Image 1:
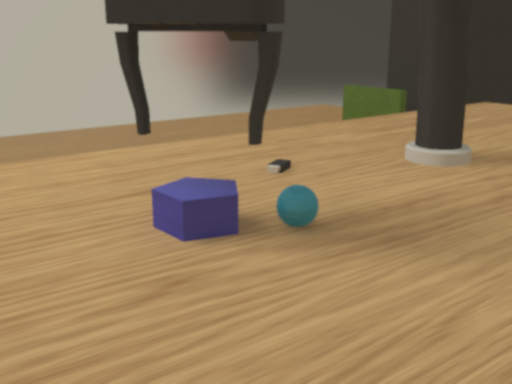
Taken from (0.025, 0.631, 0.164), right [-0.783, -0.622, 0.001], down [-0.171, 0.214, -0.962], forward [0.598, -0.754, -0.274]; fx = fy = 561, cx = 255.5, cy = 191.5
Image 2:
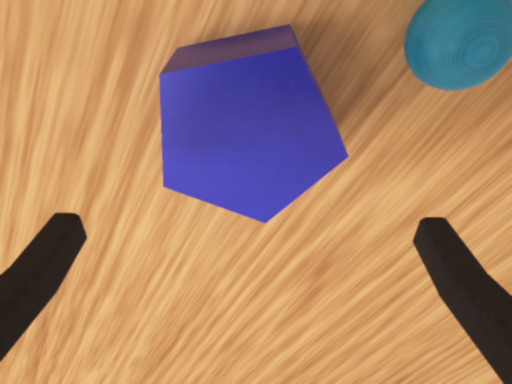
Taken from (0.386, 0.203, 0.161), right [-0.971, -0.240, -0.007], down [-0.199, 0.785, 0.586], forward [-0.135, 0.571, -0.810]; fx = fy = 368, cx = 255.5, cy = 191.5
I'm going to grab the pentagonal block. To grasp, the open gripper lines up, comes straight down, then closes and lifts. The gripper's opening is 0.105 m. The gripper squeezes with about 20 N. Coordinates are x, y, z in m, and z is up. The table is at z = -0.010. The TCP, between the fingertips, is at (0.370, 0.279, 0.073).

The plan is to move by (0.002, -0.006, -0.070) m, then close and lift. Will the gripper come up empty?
No

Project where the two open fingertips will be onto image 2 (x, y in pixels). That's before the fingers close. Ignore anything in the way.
(137, 116) and (365, 118)

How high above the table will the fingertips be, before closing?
0.013 m

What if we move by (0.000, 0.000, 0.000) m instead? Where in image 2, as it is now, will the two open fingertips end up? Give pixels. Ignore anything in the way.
(84, 227) and (415, 231)

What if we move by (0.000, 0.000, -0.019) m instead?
(104, 191) and (397, 194)

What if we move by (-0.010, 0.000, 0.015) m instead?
(97, 268) and (465, 273)

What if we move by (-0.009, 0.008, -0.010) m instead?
(122, 230) and (418, 233)

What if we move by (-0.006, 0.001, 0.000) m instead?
(104, 234) and (431, 238)

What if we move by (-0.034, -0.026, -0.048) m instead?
(218, 113) and (485, 117)
